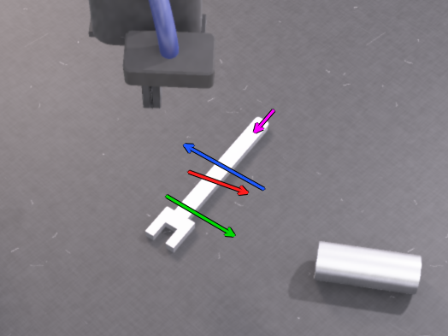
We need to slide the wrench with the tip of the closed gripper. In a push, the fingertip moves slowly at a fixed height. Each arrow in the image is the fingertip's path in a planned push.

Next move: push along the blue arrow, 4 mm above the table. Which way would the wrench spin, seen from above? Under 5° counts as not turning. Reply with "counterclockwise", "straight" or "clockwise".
counterclockwise
